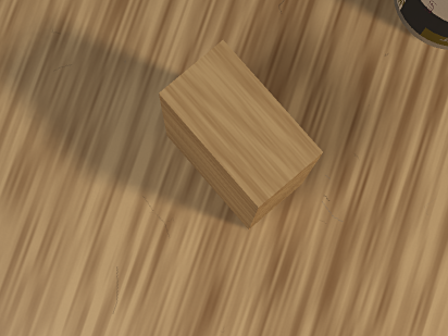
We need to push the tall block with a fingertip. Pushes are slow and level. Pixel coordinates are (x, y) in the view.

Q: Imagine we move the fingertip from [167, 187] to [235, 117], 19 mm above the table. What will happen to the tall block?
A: It slides, and turns clockwise by about 40° (seen from above).
